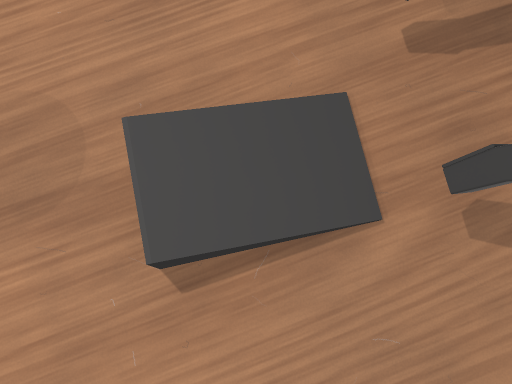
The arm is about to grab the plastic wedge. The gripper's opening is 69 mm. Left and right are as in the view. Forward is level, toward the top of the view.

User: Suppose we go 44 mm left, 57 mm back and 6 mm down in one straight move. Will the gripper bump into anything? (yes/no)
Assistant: no
